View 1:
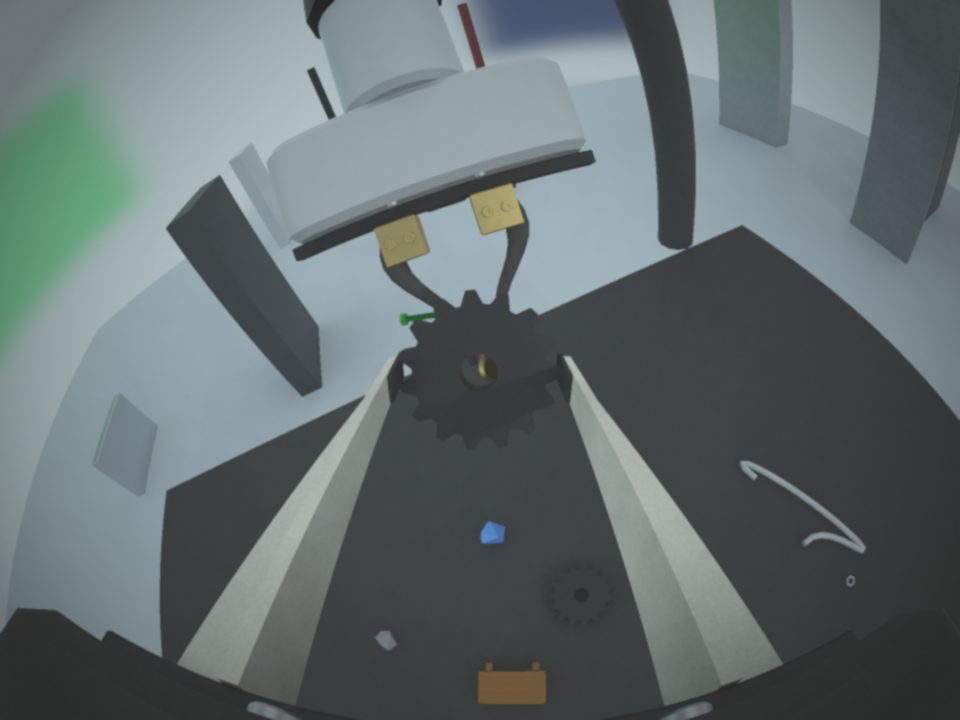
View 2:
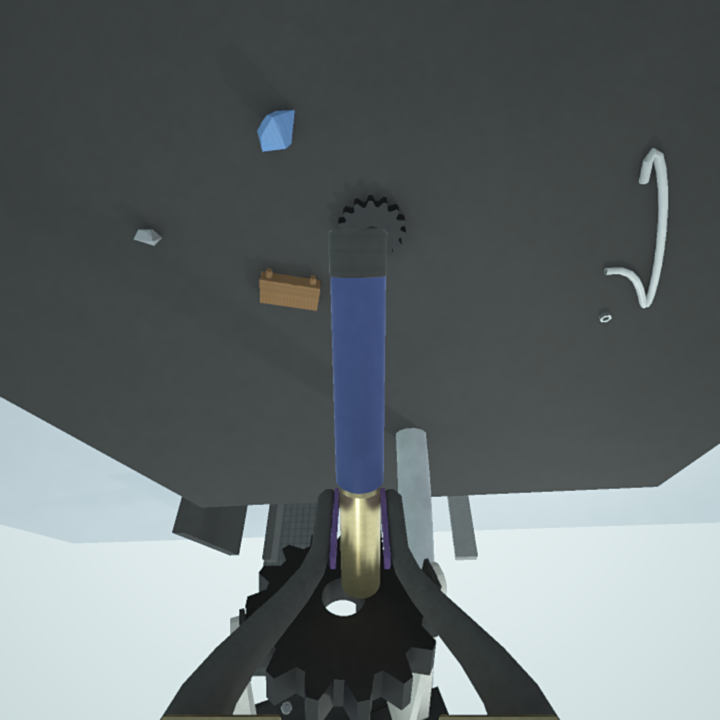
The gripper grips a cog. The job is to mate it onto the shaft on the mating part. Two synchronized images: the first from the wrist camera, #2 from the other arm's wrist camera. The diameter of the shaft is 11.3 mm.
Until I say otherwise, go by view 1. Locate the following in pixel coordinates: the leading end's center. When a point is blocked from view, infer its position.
[480, 368]

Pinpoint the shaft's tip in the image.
[494, 367]

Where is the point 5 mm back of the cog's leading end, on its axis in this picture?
[479, 371]

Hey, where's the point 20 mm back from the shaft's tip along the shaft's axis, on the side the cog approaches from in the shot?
[496, 379]

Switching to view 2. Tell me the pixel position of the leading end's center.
[343, 595]

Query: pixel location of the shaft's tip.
[360, 586]

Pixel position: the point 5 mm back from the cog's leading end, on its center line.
[343, 609]

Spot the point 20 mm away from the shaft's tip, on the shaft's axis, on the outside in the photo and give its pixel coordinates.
[361, 637]

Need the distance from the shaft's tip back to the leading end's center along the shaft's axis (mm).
2

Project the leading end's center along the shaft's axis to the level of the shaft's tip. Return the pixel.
[343, 591]

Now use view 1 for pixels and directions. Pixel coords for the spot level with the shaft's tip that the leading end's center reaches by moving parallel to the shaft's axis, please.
[480, 367]

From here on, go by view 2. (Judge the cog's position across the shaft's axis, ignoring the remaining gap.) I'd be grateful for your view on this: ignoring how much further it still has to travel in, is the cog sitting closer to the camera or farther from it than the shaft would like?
closer

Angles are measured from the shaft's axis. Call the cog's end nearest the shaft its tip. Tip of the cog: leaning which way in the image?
Right

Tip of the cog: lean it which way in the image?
Left
